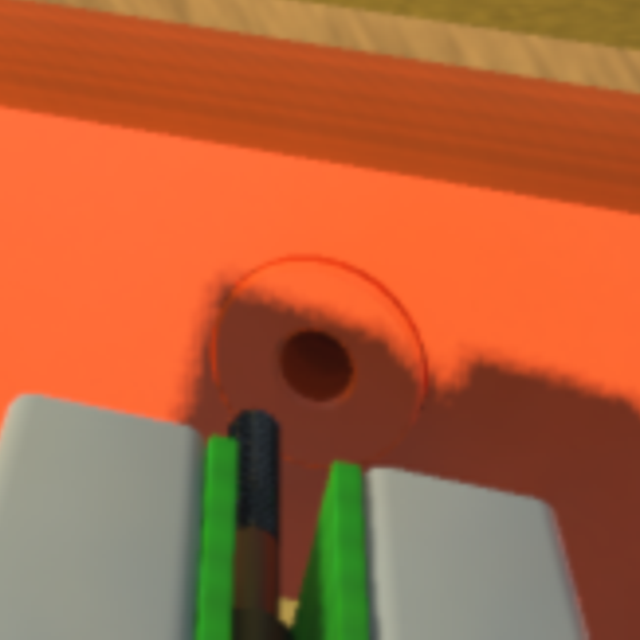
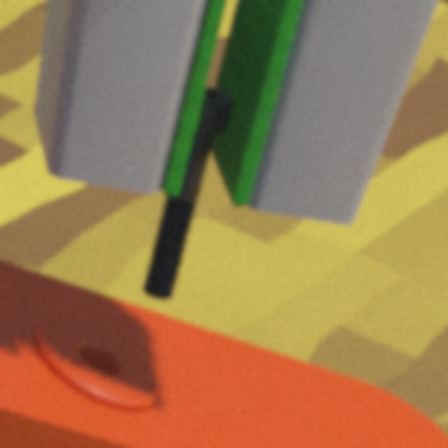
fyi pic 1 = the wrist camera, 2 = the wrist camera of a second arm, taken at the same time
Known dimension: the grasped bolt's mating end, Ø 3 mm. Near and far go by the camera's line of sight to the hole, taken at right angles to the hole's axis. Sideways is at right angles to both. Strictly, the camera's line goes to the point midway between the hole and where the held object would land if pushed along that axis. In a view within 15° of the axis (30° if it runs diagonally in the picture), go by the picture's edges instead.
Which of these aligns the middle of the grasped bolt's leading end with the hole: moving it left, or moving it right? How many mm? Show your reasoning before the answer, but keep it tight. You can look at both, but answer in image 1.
Tip at (254, 430), hole at (314, 368)
Gap along the axis ≈ 8.0 mm
Pushed straight in, it lands at (289, 361)
Its miss has a component of 25.8 px left
Scale that way ≈ 17.81 px/mm
Offset = 25.8 / 17.81 = 1.4 mm
So: right, 1.4 mm

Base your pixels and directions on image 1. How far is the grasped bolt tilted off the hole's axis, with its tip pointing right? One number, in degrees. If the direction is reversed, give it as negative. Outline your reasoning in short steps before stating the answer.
Tip at (254, 430)
10 mm back along its center line: (251, 558)
If it were straight, that would be at (203, 531)
The difference has a component of 55.2 px right
At about 20.71 px/mm, that's 55.2 / 20.71 = 2.7 mm
Its rear end leans asin(2.7 / 10) = 16° that way, so its tip points left
So: -16

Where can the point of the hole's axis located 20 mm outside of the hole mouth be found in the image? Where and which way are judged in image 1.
(221, 562)

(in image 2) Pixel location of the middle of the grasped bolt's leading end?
(157, 293)

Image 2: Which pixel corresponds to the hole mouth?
(100, 358)

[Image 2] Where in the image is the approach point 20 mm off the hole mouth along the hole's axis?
(208, 176)

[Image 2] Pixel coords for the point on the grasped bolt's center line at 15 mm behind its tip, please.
(197, 135)

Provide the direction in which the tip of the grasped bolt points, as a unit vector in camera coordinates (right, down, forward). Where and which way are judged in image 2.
[-0.19, 0.83, 0.53]

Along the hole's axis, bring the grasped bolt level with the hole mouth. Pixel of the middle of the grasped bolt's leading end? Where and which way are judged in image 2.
(114, 364)
